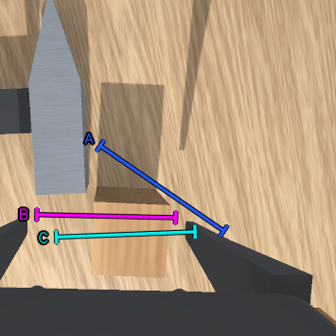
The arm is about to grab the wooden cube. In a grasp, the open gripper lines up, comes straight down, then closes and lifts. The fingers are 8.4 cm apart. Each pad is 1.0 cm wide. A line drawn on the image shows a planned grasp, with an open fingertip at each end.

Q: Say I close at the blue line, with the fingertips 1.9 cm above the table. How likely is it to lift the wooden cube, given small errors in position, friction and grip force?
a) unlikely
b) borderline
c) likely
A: a
